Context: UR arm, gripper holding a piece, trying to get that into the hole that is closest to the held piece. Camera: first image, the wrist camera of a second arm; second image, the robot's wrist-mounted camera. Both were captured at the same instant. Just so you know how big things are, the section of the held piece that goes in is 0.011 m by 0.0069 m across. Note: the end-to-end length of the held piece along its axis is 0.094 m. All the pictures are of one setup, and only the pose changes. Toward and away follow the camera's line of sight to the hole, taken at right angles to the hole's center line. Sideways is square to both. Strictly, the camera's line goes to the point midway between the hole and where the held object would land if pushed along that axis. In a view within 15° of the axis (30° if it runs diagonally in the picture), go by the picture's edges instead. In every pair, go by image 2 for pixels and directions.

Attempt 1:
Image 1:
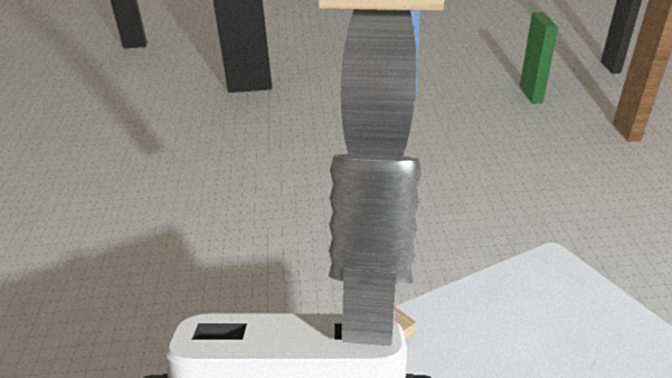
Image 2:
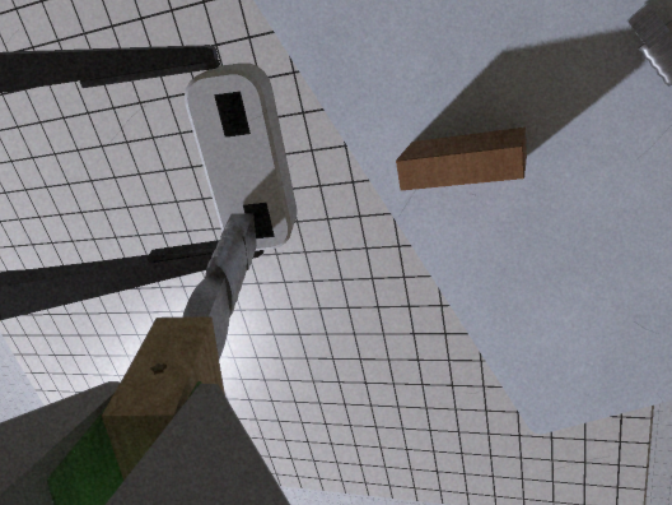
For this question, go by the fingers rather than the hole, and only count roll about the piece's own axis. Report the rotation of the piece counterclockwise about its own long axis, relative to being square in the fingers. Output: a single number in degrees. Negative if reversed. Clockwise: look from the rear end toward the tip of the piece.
0

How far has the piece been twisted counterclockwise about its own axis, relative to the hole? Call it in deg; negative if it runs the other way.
-8

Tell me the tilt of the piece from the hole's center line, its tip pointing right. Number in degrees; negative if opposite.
-2

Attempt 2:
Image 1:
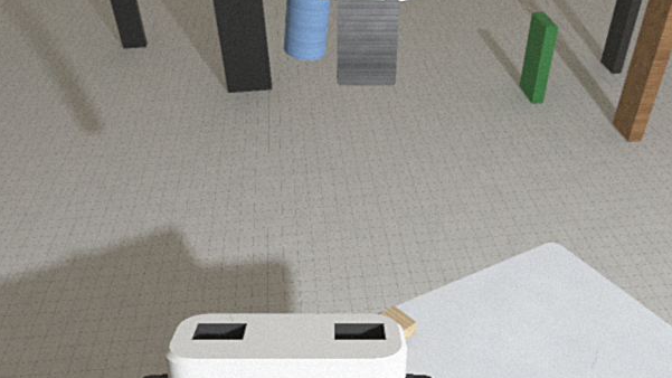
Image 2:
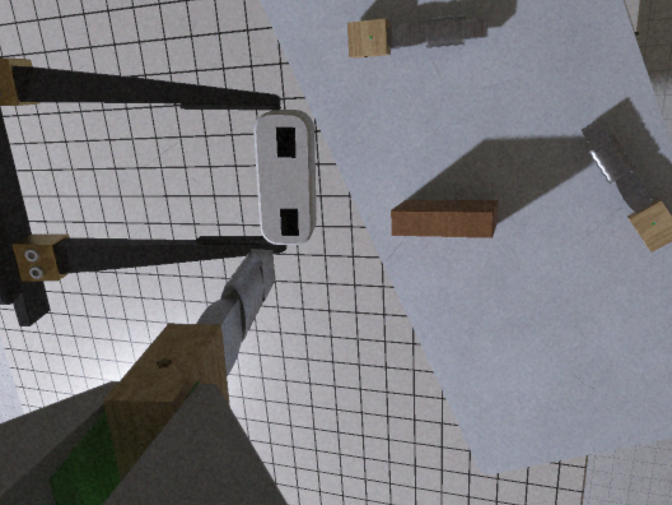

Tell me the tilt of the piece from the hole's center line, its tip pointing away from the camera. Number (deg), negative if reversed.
0

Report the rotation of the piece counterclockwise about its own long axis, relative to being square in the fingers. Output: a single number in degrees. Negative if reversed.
0

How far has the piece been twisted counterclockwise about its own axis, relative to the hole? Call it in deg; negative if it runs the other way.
0

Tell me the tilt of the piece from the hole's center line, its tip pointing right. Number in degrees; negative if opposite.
0

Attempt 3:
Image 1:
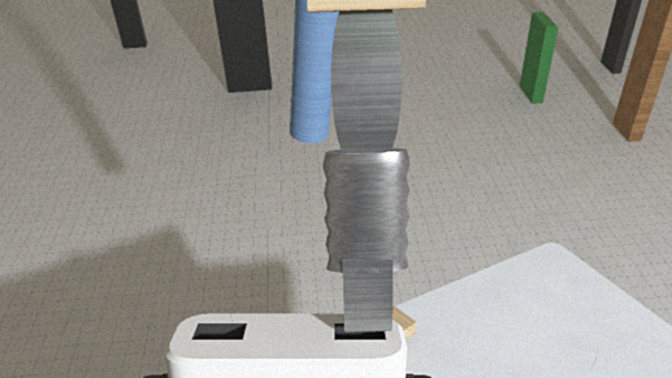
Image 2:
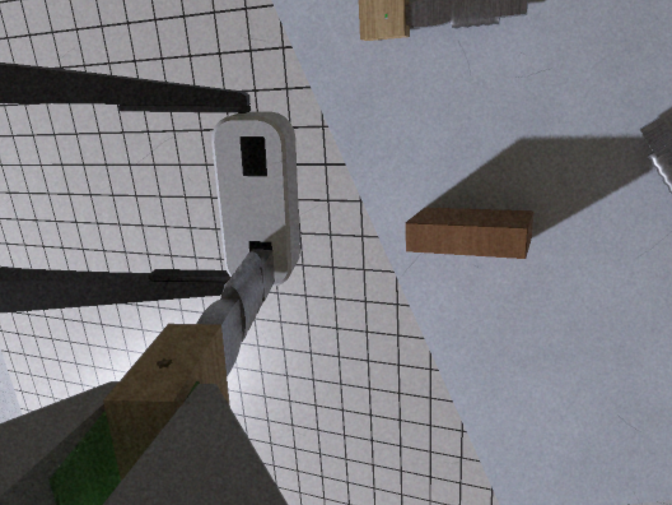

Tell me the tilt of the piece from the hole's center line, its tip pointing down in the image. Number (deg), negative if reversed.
2

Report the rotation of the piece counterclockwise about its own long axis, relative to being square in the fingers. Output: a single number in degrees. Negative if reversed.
0

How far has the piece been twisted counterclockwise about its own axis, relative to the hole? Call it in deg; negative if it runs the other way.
0

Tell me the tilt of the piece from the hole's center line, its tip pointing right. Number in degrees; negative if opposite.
-3

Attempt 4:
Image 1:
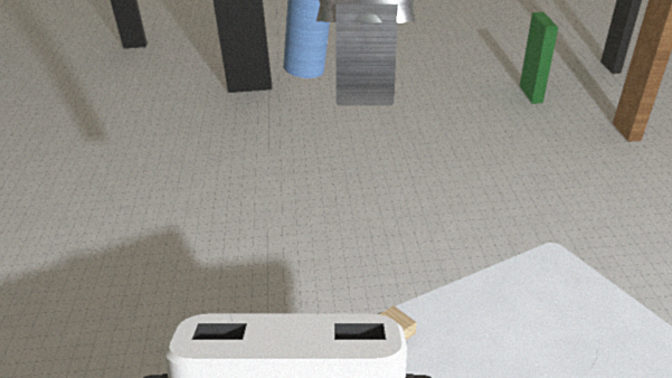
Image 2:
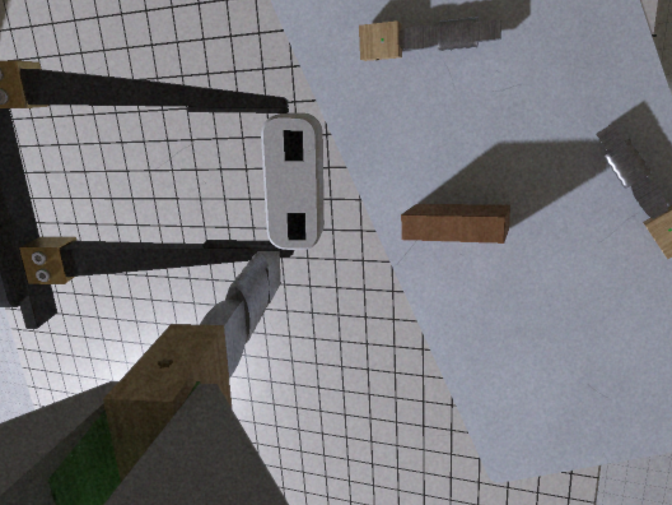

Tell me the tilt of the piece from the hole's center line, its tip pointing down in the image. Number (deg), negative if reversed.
0

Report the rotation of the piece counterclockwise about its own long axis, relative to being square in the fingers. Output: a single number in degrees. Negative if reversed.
0

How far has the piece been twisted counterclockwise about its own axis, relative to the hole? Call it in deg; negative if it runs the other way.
0

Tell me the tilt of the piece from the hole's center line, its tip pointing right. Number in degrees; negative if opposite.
0
